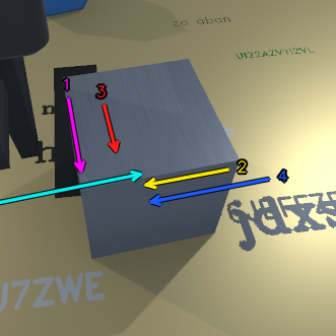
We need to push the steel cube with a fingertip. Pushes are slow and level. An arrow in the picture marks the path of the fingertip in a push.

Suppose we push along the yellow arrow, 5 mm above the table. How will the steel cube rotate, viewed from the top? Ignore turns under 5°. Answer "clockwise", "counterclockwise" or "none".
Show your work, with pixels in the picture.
The push goes from (227, 169) to (146, 184).
In the picture, it goes mostly left.
The center of mass is at (140, 157). Projected to the push's height, it's at (139, 186).
The push's line passes through the center of mass.
Pushing left, through the center of mass, slides it with almost no turn.
Answer: none
